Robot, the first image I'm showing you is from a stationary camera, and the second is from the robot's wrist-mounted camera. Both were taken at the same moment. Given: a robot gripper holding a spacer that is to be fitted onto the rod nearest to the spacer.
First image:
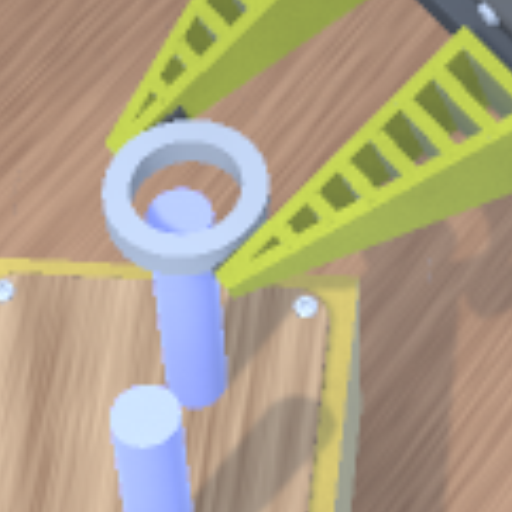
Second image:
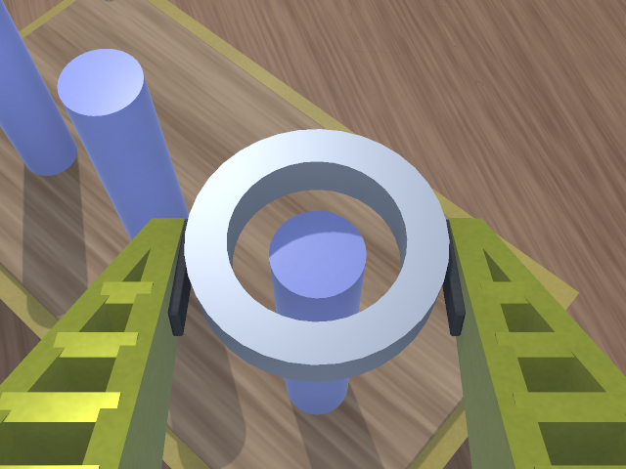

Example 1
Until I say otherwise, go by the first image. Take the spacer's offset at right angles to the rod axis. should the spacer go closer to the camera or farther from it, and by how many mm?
closer to the camera, 0.8 mm
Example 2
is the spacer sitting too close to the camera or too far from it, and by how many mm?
too far from the camera, 0.8 mm
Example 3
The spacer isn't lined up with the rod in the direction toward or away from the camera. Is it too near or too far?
Too far
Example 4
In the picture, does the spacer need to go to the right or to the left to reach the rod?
It needs to go to the left.
